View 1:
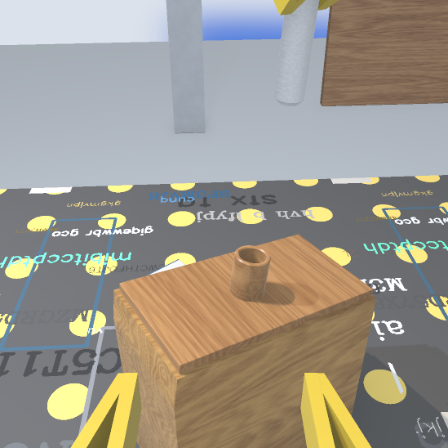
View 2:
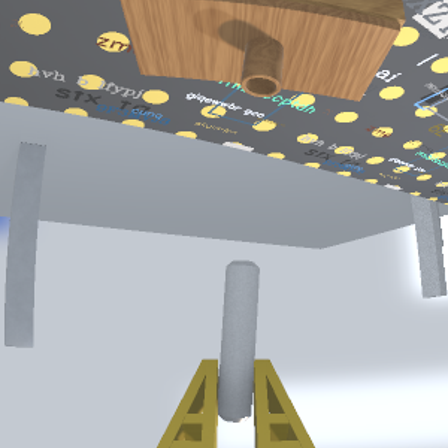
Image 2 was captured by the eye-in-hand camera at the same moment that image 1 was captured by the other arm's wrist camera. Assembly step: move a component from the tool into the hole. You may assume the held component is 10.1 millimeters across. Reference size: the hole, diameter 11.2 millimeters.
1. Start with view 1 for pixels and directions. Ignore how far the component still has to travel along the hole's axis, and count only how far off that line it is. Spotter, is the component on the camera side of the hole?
Yes

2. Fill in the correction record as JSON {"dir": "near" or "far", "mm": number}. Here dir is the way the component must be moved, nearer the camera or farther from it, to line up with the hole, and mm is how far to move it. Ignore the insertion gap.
{"dir": "far", "mm": 4.0}
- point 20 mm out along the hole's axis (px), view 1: (260, 211)
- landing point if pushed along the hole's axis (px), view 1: (259, 261)
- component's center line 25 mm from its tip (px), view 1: (299, 25)
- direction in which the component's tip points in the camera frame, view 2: [0.06, -0.97, 0.24]

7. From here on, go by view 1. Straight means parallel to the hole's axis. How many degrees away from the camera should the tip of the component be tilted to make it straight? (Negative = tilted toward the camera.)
-2.0°

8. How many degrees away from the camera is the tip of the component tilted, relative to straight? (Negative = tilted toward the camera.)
2.0°

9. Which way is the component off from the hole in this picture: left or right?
right

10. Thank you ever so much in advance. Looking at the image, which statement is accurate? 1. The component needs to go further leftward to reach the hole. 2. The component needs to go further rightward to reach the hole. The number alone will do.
1
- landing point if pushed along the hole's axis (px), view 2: (262, 79)
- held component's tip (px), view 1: (288, 103)
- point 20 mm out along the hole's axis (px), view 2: (255, 135)
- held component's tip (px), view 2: (243, 262)
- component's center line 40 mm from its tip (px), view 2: (235, 395)
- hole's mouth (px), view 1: (252, 254)
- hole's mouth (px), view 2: (260, 87)
